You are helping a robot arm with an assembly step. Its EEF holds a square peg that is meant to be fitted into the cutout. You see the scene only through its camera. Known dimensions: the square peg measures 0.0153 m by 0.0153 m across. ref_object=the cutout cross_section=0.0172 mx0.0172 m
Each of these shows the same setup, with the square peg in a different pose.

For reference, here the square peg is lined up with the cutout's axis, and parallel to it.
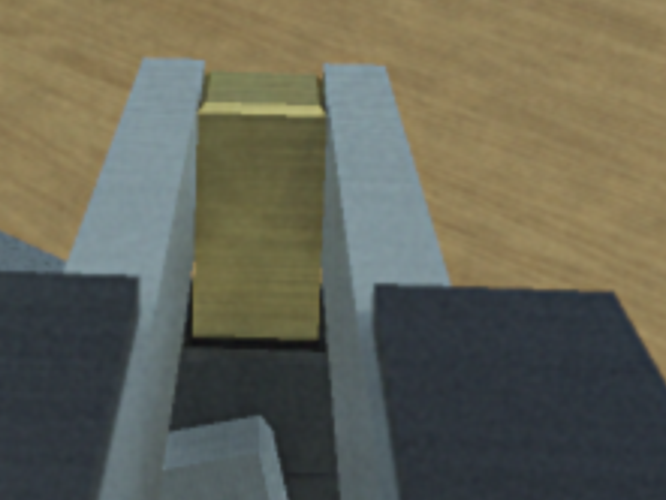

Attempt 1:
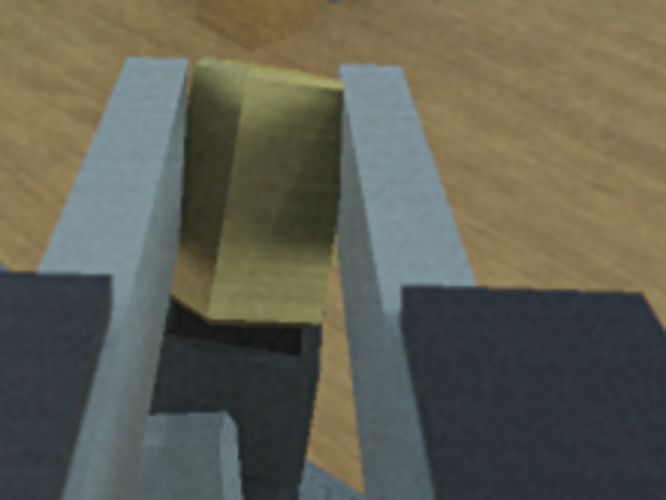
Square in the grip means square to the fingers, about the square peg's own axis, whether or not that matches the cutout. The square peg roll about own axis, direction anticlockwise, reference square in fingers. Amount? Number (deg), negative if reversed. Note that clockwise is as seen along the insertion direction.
+27.2
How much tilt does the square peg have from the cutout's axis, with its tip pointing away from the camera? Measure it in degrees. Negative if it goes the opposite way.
-9.8
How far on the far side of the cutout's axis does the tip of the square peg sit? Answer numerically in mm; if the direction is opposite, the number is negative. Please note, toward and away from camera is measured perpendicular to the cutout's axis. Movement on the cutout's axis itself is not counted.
-4.5
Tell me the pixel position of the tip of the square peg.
(236, 311)
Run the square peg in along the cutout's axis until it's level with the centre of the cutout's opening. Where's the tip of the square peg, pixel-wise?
(233, 331)

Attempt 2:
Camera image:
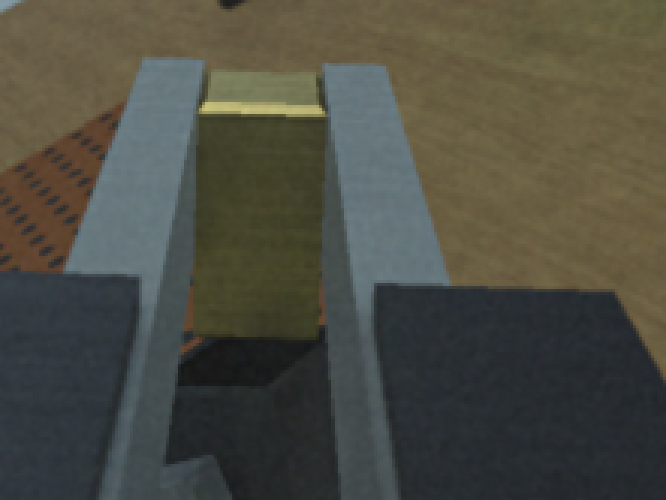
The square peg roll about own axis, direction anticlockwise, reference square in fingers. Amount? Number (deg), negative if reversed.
0.0
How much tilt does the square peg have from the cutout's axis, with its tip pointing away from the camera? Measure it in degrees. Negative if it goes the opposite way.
+10.9
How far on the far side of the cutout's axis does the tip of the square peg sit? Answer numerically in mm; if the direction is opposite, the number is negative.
+2.9
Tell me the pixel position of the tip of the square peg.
(255, 316)
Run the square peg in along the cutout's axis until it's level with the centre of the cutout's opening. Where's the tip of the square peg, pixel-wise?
(262, 346)

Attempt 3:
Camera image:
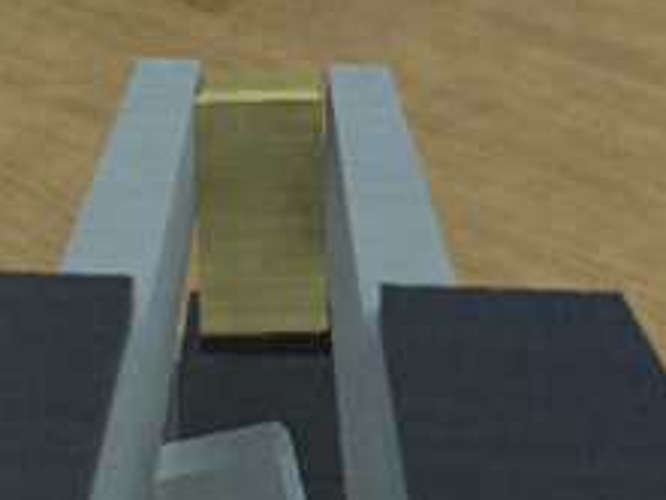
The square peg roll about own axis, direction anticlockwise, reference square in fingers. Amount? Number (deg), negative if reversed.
-0.2
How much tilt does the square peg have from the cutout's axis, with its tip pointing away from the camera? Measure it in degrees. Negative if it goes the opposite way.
-3.2
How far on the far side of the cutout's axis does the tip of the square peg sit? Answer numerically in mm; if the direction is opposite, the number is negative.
-2.9
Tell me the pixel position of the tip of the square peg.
(265, 316)
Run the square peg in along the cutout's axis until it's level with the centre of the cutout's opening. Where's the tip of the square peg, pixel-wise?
(265, 334)

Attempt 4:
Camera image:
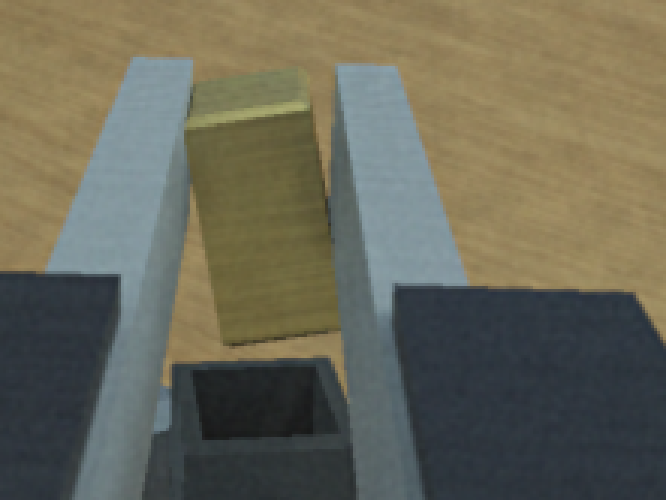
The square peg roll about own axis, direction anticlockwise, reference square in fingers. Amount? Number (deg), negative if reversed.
+0.2
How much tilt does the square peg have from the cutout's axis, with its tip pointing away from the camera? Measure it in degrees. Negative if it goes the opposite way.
+1.9
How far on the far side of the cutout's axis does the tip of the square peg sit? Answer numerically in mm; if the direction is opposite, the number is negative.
-0.4
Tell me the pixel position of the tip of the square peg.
(284, 313)
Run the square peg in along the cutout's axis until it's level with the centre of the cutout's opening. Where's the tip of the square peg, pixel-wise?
(281, 403)

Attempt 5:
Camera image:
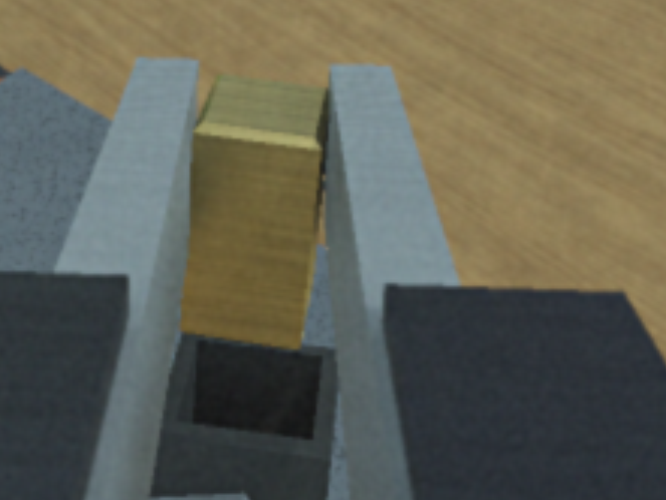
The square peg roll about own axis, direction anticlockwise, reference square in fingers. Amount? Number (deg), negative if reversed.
-7.5
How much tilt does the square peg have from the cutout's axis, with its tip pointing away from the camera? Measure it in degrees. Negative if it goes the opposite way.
+1.9
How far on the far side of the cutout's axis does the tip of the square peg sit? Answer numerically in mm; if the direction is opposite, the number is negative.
+3.4
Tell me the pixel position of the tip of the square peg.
(248, 310)
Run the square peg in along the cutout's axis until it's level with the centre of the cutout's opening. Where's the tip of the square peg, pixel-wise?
(243, 370)

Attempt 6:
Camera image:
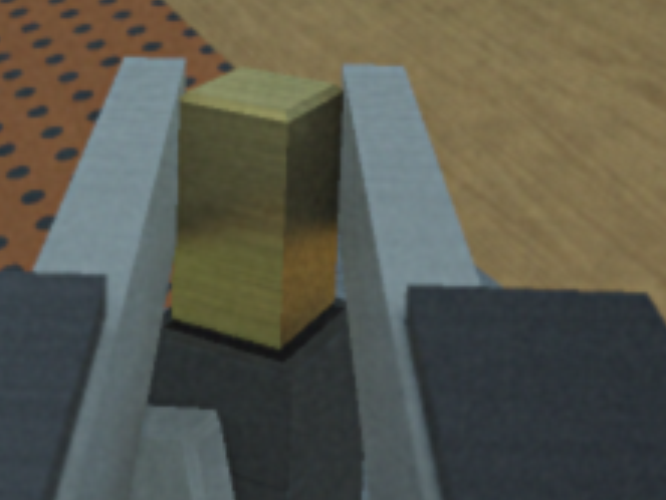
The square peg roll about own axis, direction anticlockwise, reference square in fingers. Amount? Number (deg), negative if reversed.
-28.2
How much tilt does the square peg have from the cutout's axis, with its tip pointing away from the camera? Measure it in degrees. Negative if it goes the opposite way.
+0.1
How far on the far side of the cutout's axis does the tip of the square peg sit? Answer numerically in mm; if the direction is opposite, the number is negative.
-0.3
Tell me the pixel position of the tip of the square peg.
(254, 315)
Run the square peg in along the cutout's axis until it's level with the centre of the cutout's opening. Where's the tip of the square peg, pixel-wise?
(254, 318)
